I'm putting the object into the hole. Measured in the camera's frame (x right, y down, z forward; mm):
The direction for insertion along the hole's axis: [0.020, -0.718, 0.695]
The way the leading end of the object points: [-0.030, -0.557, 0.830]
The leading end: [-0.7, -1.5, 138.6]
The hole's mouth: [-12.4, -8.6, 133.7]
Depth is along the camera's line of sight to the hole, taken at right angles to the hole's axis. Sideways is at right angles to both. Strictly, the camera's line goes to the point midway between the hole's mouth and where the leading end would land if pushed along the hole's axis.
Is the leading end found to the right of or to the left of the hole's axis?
right
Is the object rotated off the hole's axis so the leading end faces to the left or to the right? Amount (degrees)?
2° left
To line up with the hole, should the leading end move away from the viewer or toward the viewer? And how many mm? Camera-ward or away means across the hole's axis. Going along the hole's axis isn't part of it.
7.4 mm toward
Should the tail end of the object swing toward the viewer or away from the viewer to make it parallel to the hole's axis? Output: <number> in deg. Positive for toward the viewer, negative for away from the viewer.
-12
